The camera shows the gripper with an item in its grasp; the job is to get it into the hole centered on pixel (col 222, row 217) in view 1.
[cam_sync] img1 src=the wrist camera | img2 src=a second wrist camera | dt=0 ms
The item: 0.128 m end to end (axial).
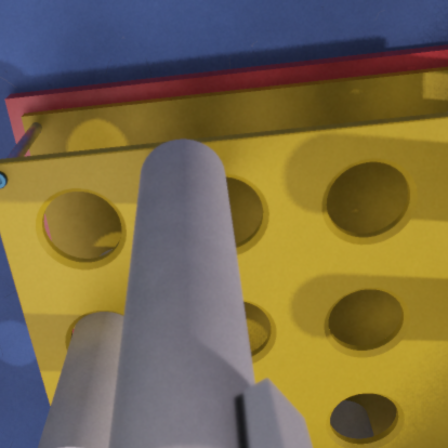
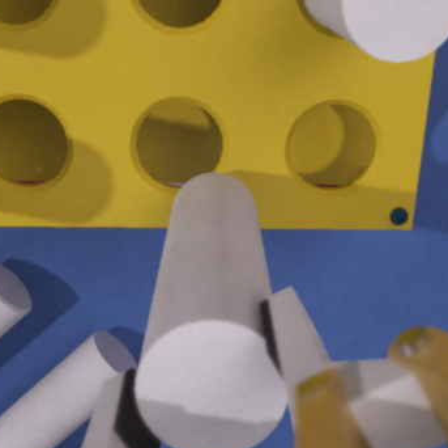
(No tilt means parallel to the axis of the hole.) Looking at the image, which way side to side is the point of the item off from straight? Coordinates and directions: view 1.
Left

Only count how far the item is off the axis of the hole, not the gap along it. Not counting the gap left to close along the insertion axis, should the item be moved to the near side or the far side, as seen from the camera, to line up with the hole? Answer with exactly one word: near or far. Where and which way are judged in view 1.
far

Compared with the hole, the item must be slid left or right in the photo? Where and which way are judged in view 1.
Right

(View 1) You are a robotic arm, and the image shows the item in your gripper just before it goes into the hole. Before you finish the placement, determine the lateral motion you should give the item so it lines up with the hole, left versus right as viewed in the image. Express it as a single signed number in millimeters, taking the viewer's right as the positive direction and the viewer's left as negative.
+14.1 mm

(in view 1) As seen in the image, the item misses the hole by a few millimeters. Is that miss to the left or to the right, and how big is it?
To the left, 14.1 mm

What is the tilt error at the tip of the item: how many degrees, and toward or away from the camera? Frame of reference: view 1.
3° toward the camera

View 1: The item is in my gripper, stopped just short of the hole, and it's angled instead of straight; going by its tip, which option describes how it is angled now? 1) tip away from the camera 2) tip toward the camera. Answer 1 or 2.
2
